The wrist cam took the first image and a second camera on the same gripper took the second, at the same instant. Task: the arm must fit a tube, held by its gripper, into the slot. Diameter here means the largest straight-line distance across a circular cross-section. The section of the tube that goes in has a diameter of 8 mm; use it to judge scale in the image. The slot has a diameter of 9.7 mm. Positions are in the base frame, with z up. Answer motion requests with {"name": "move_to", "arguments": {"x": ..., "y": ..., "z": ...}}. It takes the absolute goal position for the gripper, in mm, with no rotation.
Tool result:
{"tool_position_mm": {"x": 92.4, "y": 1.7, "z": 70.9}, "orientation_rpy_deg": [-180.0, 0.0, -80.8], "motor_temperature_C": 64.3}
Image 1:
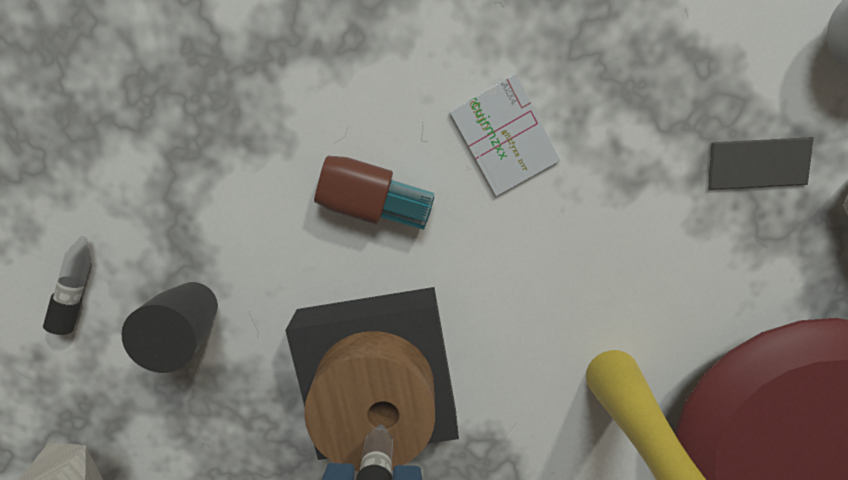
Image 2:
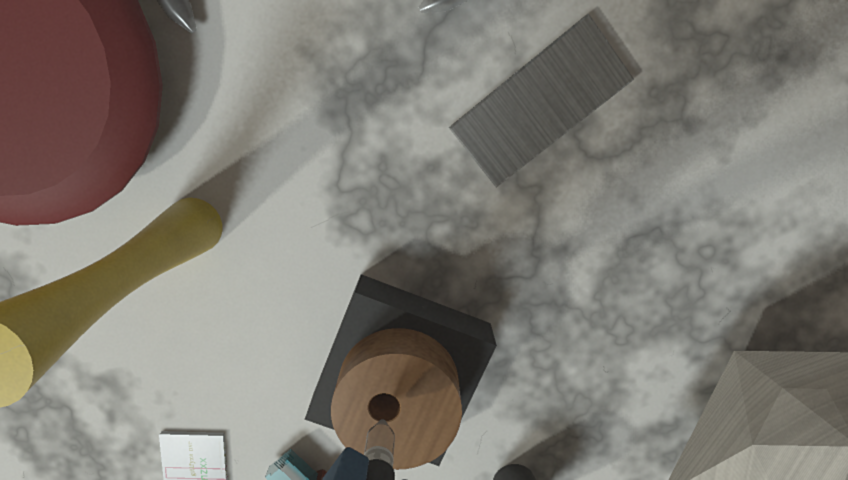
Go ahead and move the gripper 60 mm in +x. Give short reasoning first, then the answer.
Now at {"x": 92.4, "y": 1.7, "z": 70.9}
Move by {"x": 60.0, "y": 0.0, "z": 0.0}
x: 92.4 + 60.0 = 152.4
y: 1.7 + 0.0 = 1.7
z: 70.9 + 0.0 = 70.9
Answer: {"name": "move_to", "arguments": {"x": 152.4, "y": 1.7, "z": 70.9}}
